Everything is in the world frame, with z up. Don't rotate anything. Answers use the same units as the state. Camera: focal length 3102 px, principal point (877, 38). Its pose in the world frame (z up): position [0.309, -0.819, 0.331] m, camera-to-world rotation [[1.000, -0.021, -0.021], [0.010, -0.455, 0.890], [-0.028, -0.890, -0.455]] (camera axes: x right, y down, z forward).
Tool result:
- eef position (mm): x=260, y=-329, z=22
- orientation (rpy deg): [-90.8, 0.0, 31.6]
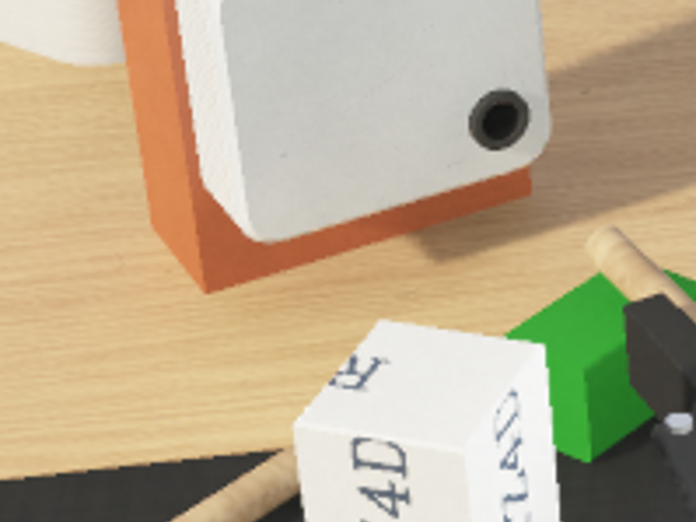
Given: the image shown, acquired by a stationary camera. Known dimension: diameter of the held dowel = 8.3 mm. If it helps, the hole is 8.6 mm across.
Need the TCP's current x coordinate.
260

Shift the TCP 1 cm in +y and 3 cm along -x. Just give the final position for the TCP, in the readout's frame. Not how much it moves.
x=230, y=-319, z=22
